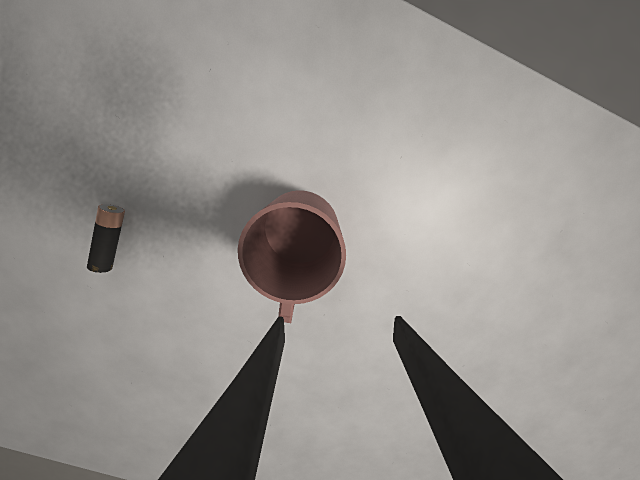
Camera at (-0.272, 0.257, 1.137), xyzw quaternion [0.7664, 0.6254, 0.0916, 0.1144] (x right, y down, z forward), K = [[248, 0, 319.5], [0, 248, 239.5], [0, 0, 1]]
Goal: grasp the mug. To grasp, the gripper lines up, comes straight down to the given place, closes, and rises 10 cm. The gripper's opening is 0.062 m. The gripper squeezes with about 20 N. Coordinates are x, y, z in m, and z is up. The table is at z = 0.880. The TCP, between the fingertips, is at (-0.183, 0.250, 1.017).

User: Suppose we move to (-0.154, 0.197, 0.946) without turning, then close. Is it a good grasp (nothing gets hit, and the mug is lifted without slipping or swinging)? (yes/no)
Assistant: yes

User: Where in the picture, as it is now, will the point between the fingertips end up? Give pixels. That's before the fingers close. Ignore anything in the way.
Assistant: (280, 315)

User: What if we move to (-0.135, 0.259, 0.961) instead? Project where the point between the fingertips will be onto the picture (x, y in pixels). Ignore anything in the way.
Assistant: (355, 332)

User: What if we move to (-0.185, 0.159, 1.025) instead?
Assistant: (179, 362)

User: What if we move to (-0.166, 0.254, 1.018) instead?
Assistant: (351, 353)

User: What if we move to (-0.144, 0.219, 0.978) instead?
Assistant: (305, 345)
